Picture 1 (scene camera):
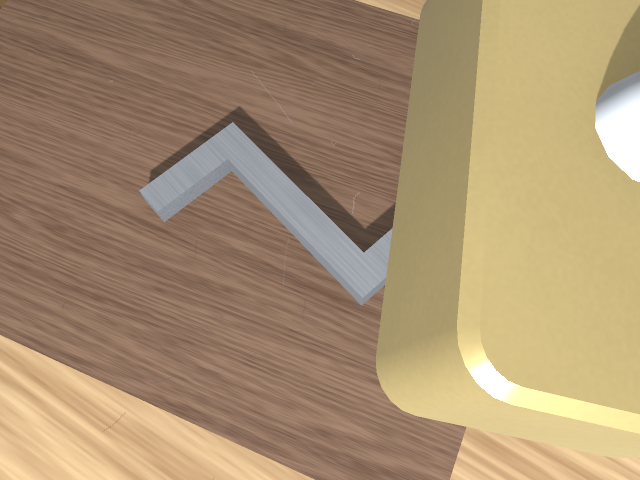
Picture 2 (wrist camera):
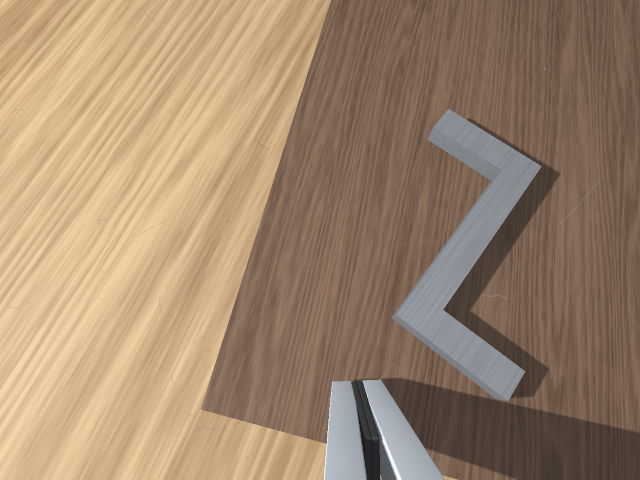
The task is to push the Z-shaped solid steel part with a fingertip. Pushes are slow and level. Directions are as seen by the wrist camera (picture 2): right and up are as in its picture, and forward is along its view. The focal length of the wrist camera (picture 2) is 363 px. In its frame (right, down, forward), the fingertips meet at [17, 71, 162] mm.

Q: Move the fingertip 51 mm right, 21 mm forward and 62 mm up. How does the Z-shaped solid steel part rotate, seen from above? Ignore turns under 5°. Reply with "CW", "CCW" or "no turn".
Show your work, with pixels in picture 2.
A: The push goes from [357, 399] to [453, 257].
In picture 2, it goes mostly up.
The center of mass is at [469, 239].
The push's line passes through the center of mass.
Pushing up, through the center of mass, slides it with almost no turn.
Answer: no turn
